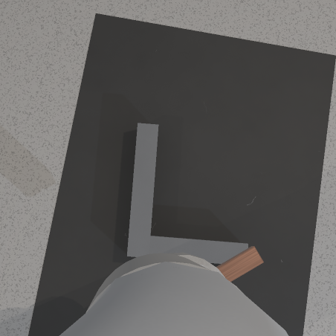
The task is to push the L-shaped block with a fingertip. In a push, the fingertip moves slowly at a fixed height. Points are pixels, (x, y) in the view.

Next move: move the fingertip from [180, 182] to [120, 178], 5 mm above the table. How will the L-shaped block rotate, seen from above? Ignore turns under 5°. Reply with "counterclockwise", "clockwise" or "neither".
counterclockwise
